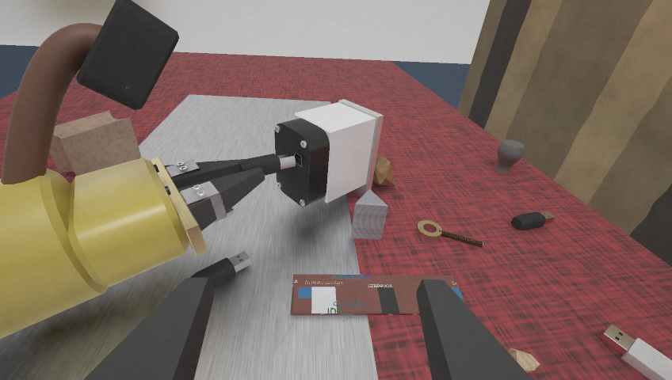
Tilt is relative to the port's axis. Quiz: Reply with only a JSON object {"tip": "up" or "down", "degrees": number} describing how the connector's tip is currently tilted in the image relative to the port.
{"tip": "down", "degrees": 6.7}

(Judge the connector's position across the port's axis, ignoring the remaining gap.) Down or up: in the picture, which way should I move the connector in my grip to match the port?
down

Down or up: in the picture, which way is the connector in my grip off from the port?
up

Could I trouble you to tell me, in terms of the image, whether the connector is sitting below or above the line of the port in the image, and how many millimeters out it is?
Above, 1.3 mm

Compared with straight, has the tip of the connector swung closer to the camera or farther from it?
closer

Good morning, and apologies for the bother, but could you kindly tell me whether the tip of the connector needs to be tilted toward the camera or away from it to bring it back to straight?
Away

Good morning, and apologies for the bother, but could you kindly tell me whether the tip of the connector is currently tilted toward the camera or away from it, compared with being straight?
Toward
